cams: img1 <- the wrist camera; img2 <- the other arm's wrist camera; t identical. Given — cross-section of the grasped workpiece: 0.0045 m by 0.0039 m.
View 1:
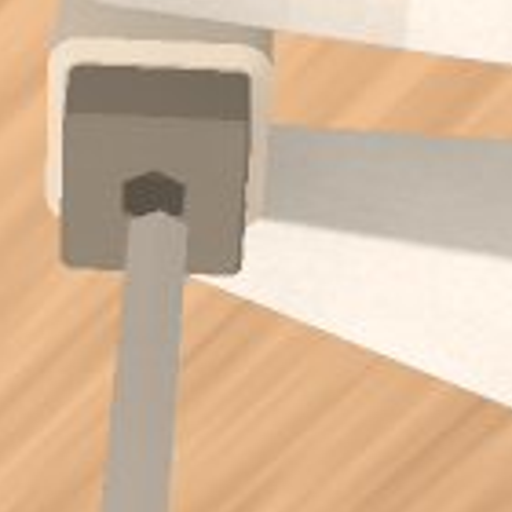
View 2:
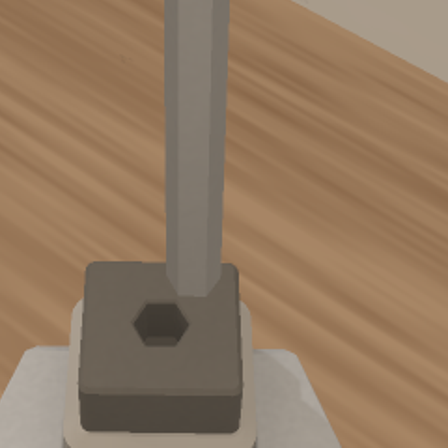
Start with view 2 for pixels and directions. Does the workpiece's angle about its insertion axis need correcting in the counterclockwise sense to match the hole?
Yes.

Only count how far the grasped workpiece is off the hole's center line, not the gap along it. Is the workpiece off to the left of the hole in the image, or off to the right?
It's off to the right.

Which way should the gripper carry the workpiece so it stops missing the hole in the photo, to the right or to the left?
It should carry it to the left.

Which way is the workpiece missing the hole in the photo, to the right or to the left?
It's missing it to the right.
